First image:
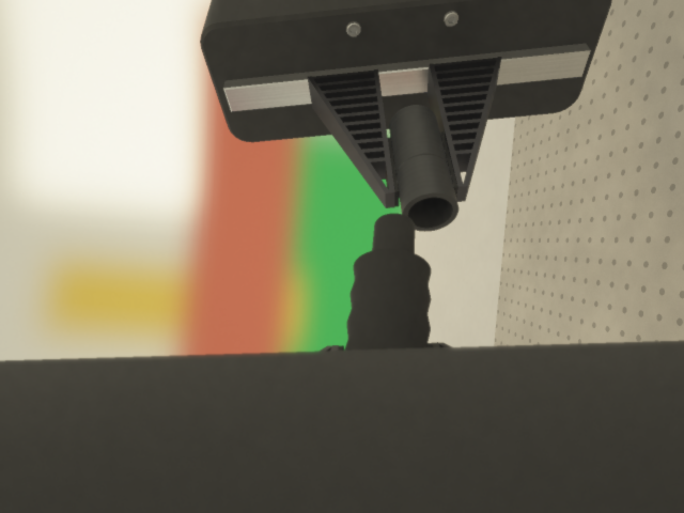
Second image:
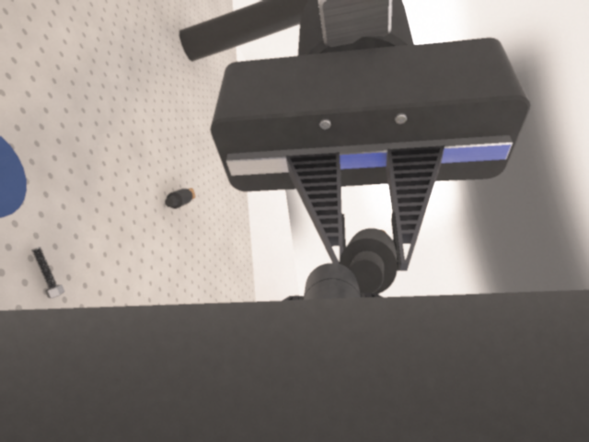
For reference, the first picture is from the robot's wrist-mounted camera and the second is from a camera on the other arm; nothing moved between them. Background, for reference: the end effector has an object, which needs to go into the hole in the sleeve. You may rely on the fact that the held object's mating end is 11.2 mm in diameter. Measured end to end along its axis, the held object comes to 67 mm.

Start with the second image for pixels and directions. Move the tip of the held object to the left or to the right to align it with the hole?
left
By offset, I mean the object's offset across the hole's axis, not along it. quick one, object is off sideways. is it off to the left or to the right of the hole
to the right
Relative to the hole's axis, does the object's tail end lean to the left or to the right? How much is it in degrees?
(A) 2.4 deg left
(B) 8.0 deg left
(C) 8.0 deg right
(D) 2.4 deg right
C
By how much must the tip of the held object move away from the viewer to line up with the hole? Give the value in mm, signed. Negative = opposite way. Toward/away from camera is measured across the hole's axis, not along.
0.3
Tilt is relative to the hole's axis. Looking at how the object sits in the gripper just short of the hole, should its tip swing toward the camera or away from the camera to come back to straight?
Its tip should swing 5.2° away from the camera.
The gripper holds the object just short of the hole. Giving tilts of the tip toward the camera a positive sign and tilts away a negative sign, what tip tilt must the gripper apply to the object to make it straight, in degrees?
-5.2°
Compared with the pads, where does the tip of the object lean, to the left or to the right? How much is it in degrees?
left, 6.0 deg
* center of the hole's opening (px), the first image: x=430, y=213
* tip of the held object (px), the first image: x=394, y=225
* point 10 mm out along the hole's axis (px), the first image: x=435, y=240
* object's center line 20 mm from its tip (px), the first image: x=390, y=288
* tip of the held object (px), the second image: x=365, y=276
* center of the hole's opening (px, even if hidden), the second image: x=331, y=288
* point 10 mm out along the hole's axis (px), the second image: x=330, y=278
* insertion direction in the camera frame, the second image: [-0.07, 0.16, -0.98]
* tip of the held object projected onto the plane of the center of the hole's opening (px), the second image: x=366, y=281
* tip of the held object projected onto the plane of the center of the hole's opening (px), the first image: x=393, y=212
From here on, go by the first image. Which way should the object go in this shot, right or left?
It should go right.
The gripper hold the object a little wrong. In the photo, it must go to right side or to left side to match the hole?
Right side
